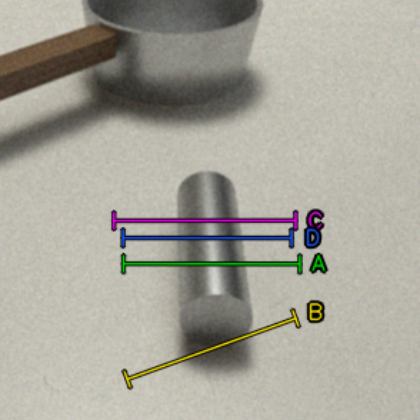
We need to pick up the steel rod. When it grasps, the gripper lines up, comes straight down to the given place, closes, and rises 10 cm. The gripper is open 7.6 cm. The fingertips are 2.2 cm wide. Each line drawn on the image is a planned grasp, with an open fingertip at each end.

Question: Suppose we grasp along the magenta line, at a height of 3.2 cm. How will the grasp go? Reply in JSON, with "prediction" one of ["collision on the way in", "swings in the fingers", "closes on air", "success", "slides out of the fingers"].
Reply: {"prediction": "closes on air"}
